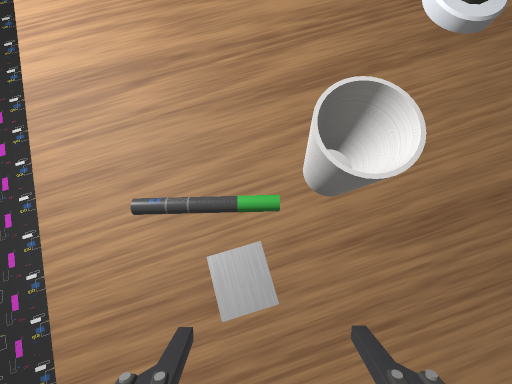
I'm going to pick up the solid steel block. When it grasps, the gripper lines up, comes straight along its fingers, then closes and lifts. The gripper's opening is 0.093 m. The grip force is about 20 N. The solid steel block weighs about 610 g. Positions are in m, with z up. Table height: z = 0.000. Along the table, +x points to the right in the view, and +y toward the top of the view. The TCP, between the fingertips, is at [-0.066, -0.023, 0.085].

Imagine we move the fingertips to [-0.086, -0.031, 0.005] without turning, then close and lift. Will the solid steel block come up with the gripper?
No

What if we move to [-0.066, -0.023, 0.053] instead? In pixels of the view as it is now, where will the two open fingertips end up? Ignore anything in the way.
[203, 320] and [334, 319]

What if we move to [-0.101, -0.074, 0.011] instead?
[167, 376] and [280, 375]

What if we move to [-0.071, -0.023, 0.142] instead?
[144, 378] and [391, 375]

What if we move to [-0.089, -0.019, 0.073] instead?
[162, 321] and [307, 319]

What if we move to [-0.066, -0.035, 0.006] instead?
[213, 323] and [319, 322]

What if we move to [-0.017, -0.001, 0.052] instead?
[272, 288] and [398, 287]
